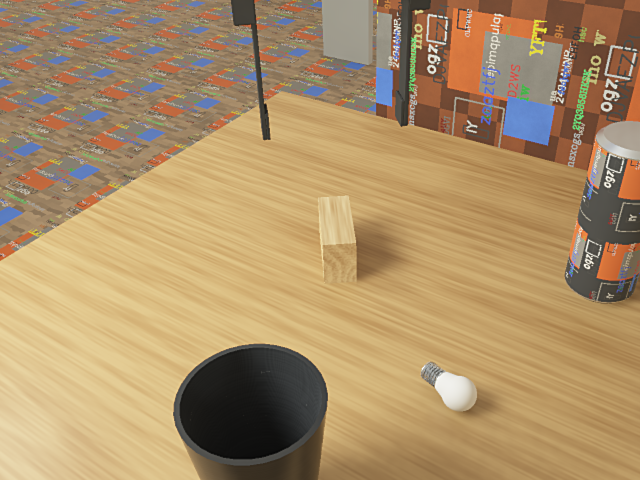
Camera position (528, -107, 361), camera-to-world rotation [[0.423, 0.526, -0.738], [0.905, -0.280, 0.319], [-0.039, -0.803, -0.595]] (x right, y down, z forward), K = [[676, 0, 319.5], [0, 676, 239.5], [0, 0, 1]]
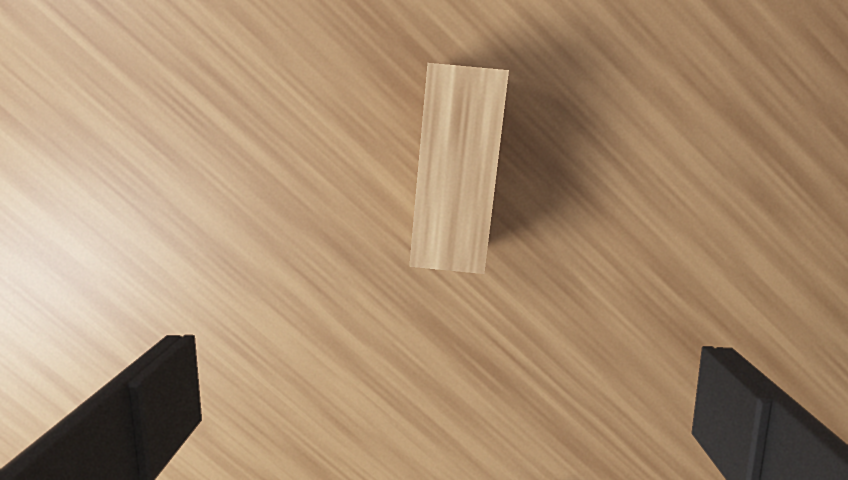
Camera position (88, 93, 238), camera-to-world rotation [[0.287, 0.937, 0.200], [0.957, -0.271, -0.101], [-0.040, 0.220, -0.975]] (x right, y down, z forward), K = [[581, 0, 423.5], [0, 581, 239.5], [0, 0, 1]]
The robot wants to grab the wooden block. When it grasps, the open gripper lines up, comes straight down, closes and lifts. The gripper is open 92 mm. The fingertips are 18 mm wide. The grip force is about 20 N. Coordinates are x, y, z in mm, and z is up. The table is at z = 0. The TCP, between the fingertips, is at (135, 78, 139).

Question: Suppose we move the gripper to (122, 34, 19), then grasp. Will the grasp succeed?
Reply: No

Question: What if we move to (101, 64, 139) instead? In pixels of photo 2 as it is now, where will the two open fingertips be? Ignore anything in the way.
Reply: (56, 226) and (574, 234)

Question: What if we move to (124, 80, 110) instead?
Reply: (242, 274) and (641, 281)

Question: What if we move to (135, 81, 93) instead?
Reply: (282, 296) and (633, 303)
